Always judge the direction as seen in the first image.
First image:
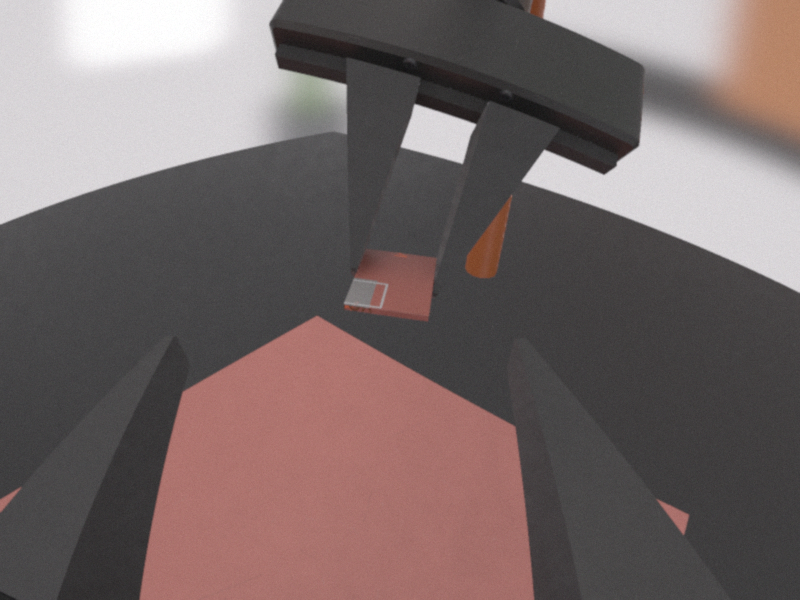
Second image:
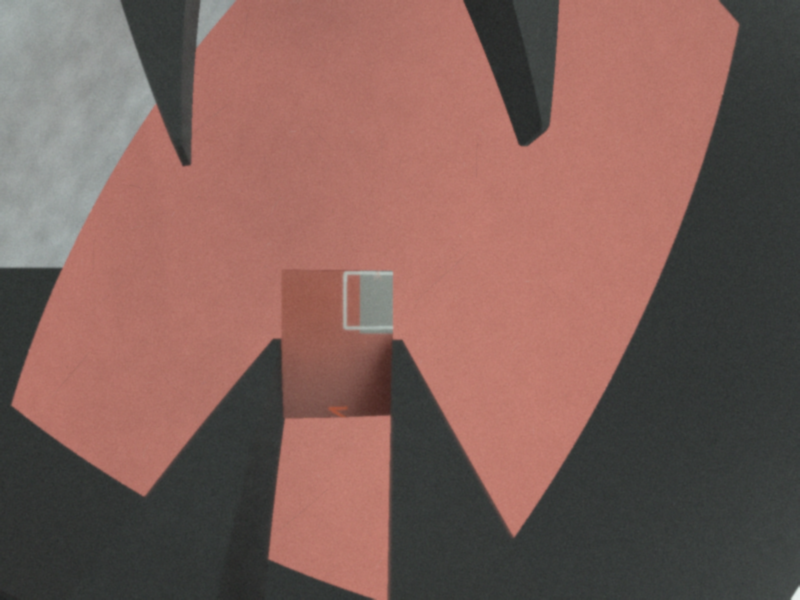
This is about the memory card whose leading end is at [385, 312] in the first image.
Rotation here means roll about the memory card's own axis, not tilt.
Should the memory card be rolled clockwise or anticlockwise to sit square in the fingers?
clockwise
